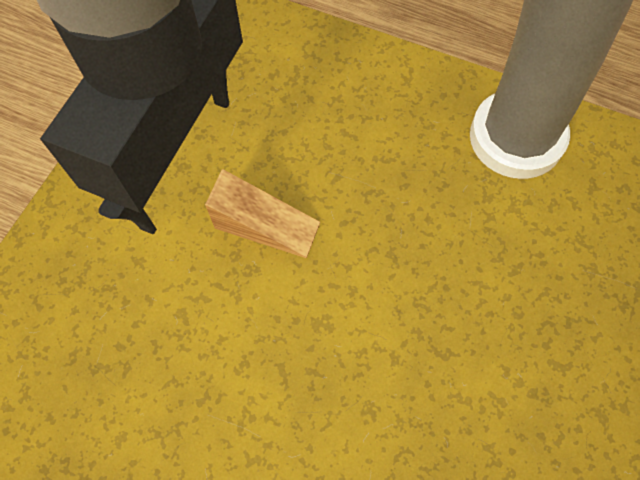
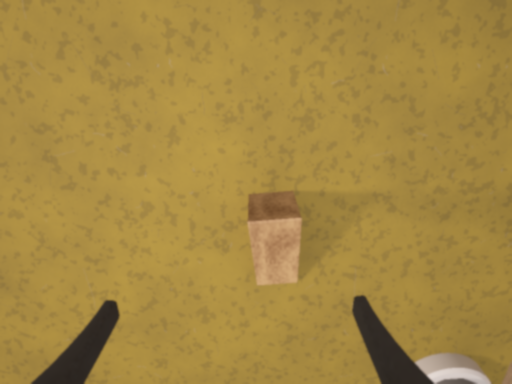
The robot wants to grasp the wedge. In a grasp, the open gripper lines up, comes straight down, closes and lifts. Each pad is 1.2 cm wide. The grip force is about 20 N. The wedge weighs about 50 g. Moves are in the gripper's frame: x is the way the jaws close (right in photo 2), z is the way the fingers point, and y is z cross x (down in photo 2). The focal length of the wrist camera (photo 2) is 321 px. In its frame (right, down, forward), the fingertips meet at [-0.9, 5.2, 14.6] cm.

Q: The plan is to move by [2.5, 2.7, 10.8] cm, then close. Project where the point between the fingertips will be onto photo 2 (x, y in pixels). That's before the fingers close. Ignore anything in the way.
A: [274, 235]

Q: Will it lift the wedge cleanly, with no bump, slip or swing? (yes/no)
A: yes
